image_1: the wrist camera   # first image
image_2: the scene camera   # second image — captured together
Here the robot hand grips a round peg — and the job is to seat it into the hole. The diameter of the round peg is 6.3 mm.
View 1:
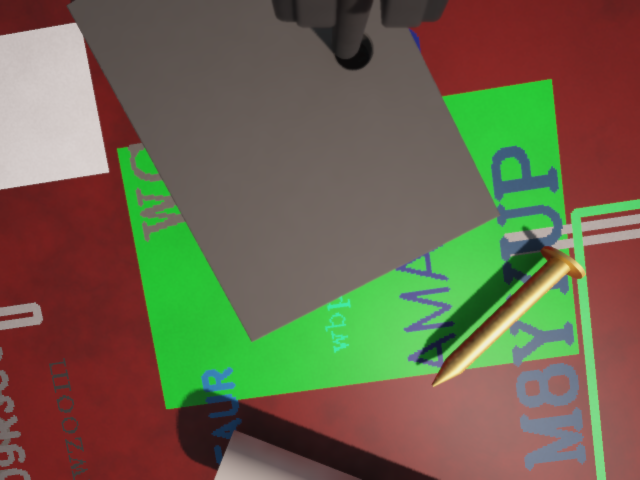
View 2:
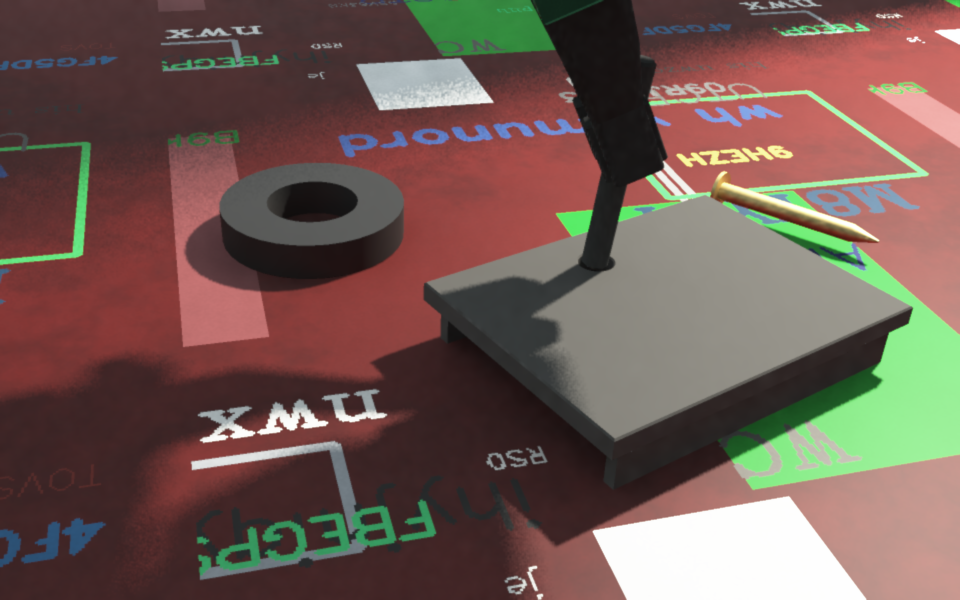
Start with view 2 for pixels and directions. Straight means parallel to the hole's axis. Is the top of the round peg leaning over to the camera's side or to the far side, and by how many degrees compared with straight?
To the far side, 1.7 degrees.
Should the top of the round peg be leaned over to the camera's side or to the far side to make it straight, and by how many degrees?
To the camera's side, 1.7 degrees.
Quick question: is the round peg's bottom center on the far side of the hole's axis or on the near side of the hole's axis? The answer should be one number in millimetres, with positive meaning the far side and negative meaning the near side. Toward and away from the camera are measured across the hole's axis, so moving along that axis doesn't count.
-2
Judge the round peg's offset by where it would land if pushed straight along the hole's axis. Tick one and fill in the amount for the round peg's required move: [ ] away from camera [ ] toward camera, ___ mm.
Away from camera, 2 mm
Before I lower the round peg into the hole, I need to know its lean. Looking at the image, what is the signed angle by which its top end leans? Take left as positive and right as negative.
-6.3°
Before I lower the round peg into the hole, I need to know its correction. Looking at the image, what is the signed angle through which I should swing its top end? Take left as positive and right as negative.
6.3°
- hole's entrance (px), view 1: (353, 49)
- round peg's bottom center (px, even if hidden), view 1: (345, 44)
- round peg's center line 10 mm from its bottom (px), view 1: (348, 26)
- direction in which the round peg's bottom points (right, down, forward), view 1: [0.02, -0.19, 0.98]
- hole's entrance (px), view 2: (595, 261)
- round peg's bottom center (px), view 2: (594, 263)
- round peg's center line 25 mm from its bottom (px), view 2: (616, 167)
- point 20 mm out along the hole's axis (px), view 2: (604, 185)
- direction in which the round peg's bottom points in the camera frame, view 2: [-0.15, 0.84, 0.52]
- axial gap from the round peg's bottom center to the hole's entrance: 0 mm
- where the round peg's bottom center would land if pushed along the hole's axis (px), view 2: (593, 265)
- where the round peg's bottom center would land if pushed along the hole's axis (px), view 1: (345, 45)
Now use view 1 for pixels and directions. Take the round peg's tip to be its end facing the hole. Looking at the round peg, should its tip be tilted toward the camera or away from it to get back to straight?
toward
